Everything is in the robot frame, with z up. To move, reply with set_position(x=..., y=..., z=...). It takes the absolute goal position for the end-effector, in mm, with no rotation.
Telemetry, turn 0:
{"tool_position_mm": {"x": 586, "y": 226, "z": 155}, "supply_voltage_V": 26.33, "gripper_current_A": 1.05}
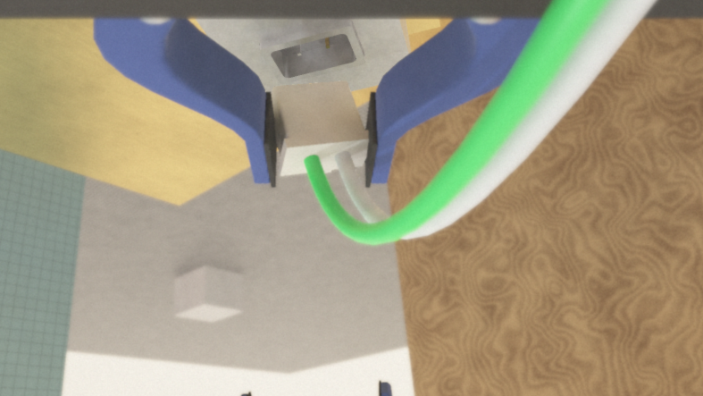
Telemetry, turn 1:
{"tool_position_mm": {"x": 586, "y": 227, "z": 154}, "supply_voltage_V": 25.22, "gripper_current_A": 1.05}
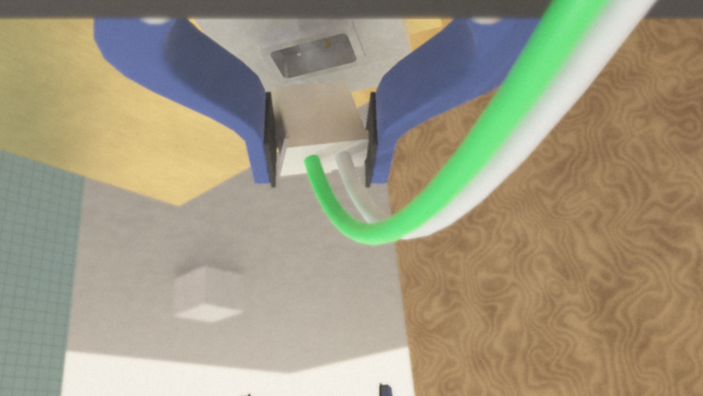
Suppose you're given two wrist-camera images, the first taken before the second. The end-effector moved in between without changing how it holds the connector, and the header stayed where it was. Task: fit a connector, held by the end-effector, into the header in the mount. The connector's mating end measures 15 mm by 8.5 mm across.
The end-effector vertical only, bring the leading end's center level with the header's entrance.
set_position(x=586, y=227, z=146)

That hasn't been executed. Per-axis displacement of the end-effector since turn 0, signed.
{"x": 0, "y": 1, "z": -1}

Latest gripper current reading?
1.05 A

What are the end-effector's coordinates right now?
{"x": 586, "y": 227, "z": 154}
